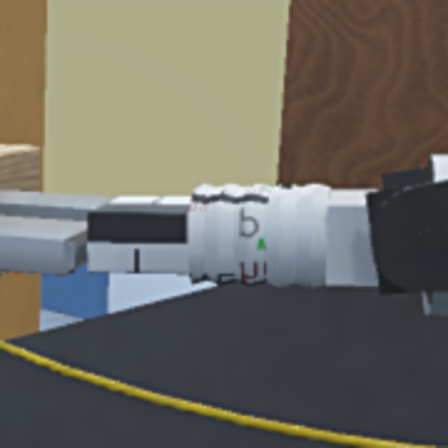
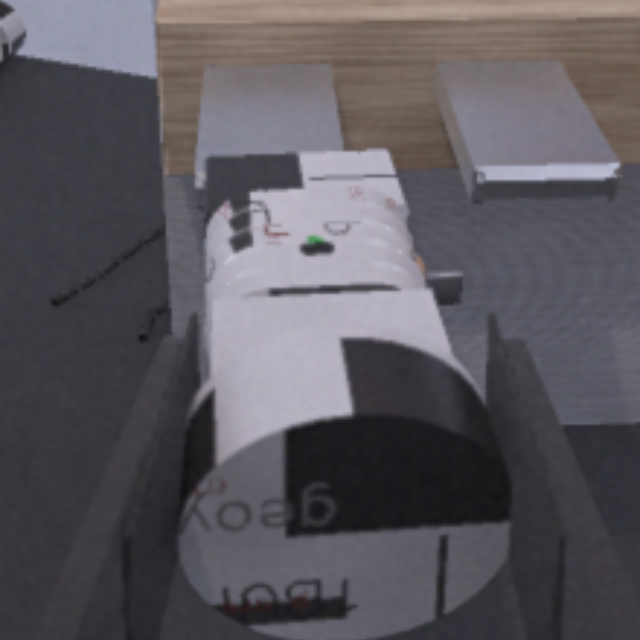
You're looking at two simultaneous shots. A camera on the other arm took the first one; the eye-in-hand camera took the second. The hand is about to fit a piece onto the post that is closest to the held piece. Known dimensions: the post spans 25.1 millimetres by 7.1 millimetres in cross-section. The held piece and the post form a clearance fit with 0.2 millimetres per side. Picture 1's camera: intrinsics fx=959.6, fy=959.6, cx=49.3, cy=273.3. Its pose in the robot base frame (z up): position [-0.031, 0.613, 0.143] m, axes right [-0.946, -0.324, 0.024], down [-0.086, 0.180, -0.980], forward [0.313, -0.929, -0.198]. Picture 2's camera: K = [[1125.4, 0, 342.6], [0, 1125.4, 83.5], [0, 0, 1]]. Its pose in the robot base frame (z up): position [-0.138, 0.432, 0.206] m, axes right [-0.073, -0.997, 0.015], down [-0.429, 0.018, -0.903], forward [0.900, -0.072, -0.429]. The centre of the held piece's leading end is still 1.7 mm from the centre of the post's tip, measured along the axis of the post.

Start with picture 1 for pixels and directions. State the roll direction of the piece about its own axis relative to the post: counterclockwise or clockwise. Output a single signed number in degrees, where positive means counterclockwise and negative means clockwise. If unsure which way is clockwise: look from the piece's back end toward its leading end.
0
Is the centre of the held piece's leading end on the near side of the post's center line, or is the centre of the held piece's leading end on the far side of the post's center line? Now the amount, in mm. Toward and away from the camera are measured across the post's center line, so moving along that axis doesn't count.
3.8 mm to the far side
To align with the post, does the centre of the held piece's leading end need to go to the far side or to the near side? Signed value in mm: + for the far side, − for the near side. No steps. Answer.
-3.8
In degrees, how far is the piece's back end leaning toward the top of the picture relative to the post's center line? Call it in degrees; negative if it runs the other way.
4
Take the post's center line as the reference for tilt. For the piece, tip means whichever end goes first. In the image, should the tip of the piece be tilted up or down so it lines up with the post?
up
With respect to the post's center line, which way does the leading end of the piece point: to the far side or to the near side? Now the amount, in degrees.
1° to the near side
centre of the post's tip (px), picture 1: (91, 248)
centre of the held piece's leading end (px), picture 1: (105, 231)
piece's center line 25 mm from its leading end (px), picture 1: (229, 233)
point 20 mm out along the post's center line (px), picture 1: (190, 256)
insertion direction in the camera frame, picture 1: [-0.95, -0.09, 0.31]
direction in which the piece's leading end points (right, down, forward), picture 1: [-0.96, -0.02, 0.29]
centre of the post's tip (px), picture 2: (271, 195)
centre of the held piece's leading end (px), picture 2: (298, 184)
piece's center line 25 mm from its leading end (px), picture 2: (310, 265)
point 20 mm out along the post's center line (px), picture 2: (273, 265)
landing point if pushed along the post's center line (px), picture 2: (298, 179)
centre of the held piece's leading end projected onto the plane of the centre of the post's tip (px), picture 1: (97, 231)
